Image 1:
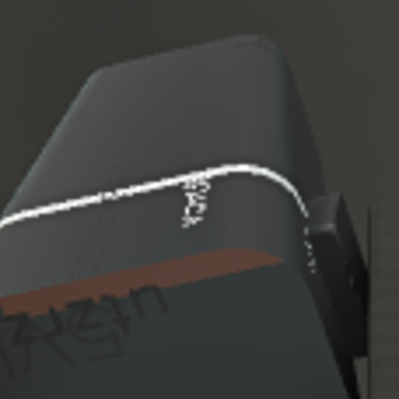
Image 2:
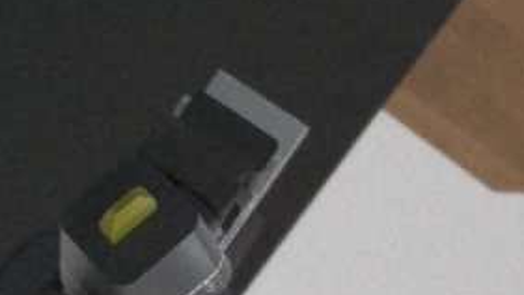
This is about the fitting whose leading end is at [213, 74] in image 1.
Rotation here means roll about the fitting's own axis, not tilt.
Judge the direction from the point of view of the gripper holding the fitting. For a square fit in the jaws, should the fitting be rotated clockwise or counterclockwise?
Clockwise
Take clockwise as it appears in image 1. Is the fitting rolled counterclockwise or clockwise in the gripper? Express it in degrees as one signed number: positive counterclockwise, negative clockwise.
14.8
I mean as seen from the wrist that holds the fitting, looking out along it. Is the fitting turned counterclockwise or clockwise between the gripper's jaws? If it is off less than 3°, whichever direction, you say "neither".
Counterclockwise
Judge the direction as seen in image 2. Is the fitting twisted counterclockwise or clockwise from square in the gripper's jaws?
Clockwise
